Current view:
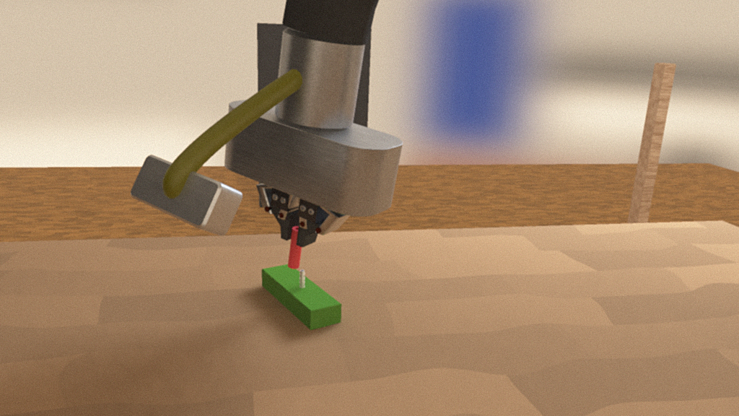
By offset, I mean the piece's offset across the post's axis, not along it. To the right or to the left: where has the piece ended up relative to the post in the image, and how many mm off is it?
To the left, 7.1 mm
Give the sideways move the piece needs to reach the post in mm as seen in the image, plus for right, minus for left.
+7.1 mm
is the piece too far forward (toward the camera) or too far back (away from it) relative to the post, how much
too far back, 5.4 mm
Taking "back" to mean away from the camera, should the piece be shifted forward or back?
forward
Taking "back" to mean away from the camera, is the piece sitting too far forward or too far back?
too far back
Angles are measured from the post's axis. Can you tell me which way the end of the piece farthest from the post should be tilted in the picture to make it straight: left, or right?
Left
